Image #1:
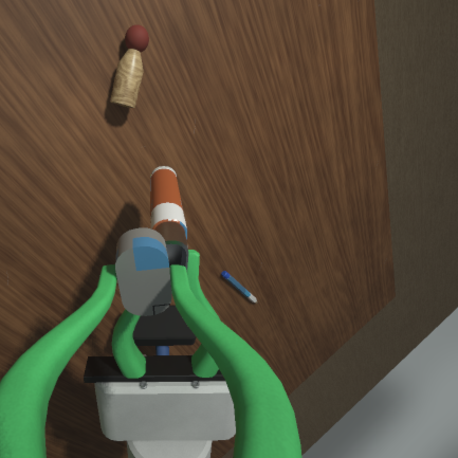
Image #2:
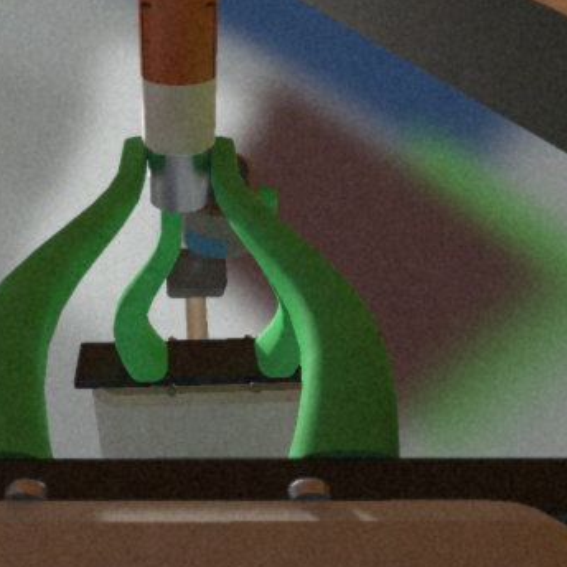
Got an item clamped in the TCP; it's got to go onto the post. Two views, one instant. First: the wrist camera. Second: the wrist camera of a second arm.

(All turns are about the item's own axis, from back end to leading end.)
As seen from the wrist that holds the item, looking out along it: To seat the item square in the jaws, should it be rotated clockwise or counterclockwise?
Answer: Clockwise
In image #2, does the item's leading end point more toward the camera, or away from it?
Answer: Toward
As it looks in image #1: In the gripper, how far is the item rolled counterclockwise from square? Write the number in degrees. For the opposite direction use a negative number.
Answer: 6
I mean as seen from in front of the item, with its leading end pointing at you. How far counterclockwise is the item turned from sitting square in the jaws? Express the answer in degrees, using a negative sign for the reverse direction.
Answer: -6
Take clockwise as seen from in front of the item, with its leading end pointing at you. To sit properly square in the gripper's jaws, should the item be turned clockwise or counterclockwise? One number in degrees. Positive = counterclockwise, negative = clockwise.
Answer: 6
